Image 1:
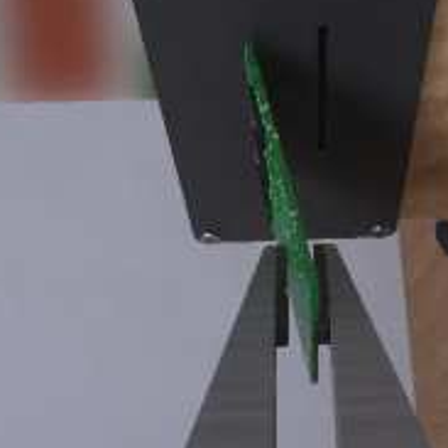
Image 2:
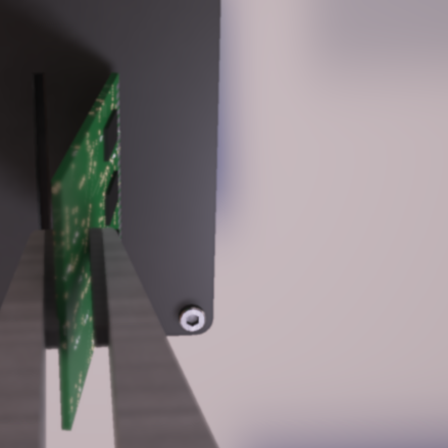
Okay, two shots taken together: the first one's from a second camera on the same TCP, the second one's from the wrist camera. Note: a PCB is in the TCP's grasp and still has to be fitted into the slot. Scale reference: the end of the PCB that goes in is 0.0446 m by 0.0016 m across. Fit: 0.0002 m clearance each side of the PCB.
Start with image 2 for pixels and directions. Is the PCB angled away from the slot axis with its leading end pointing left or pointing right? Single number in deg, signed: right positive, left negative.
12

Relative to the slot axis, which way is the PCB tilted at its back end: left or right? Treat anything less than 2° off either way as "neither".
Left

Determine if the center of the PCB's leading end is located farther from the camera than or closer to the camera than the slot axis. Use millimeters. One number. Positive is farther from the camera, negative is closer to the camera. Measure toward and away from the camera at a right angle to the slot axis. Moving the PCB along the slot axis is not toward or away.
-0.3

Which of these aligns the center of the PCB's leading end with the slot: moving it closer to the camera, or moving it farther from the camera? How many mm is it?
0.3 mm farther

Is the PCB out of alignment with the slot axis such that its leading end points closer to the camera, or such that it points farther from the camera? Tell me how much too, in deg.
0°

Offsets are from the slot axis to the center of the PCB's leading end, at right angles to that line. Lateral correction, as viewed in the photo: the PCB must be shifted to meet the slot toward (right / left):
Left

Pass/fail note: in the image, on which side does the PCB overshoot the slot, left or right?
Right
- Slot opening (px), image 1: [322, 96]
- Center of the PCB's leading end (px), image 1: [253, 105]
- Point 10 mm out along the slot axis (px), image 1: [324, 127]
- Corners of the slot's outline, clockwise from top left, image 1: [318, 28], [327, 27], [325, 152], [317, 152]
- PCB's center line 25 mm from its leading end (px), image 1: [274, 185]
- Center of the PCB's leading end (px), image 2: [116, 166]
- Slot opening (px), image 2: [42, 169]
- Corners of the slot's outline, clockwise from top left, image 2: [33, 74], [42, 74], [50, 257], [41, 257]
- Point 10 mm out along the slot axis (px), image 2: [41, 185]
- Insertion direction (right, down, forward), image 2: [-0.04, -0.29, 0.96]
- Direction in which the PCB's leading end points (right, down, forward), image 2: [0.16, -0.30, 0.94]
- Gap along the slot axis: 1.8 mm
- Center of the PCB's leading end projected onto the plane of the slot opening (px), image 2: [116, 163]
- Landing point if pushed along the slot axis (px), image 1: [253, 100]

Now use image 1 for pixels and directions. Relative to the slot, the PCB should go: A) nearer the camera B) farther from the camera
A

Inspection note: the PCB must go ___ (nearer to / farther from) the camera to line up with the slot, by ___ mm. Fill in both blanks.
Nearer to, 1.0 mm

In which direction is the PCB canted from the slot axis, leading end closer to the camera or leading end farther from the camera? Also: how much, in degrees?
1° farther

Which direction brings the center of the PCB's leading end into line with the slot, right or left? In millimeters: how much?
17.1 mm right

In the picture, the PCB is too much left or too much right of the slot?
Too much left
